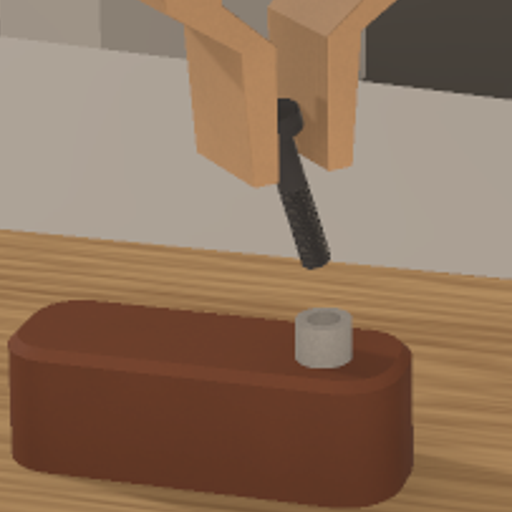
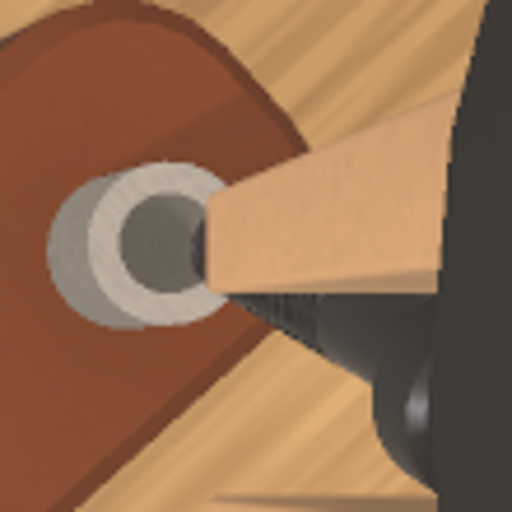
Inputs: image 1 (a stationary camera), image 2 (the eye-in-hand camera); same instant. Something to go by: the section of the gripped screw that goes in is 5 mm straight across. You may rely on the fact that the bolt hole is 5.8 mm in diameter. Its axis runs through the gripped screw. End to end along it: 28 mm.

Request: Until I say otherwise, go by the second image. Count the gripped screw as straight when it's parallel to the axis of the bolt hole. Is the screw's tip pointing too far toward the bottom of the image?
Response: No
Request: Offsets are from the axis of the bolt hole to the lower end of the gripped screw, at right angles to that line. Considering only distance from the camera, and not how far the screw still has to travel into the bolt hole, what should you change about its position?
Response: Move it farther from the camera
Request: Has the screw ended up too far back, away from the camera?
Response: No
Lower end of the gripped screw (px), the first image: (316, 261)
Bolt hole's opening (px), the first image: (323, 318)
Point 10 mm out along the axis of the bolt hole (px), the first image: (322, 260)
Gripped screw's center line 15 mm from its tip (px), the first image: (291, 182)
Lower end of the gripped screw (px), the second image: (234, 246)
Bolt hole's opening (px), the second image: (169, 243)
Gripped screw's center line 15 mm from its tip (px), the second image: (372, 322)
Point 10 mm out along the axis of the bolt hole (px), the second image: (246, 229)
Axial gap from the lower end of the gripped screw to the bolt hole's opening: 9.9 mm
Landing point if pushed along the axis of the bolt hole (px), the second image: (159, 257)
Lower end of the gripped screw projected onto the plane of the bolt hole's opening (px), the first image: (317, 318)
